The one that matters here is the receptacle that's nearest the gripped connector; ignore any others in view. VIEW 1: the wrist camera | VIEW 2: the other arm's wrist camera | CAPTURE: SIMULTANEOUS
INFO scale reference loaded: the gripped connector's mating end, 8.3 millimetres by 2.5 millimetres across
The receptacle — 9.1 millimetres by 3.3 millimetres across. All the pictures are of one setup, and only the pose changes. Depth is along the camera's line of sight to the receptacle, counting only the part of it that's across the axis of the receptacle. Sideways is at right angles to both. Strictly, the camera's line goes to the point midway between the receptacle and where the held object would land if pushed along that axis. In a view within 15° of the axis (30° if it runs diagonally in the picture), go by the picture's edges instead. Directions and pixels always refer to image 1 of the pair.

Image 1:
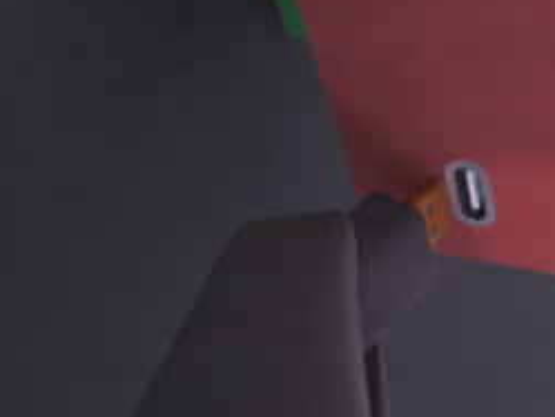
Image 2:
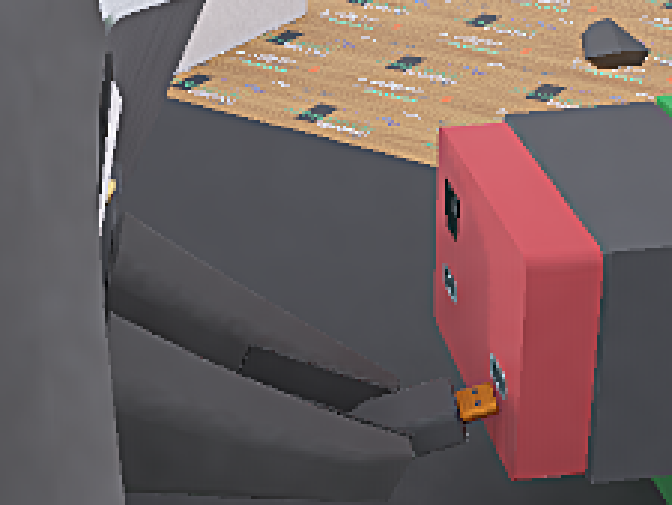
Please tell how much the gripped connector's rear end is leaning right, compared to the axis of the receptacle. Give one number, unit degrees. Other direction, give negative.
-18.9

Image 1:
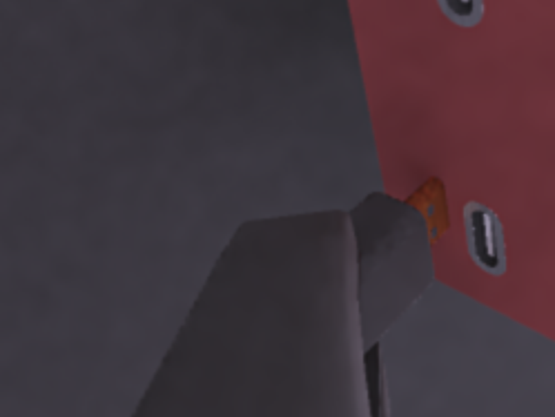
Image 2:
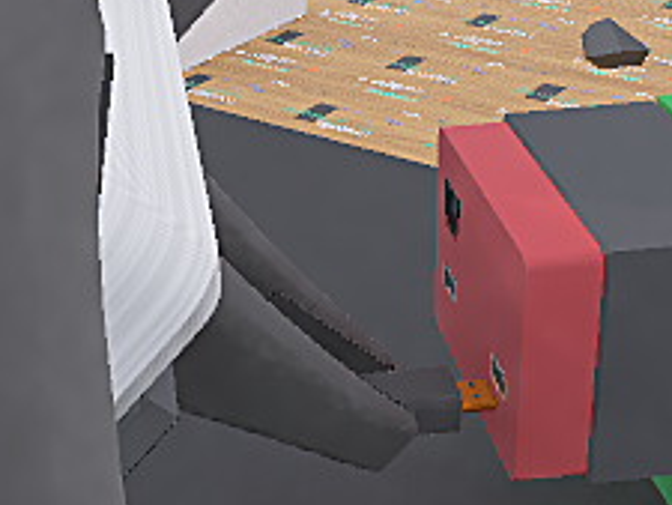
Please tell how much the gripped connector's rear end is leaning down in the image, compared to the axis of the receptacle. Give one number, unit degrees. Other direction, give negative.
0.0
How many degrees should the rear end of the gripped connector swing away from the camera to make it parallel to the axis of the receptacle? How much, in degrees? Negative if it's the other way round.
0.0
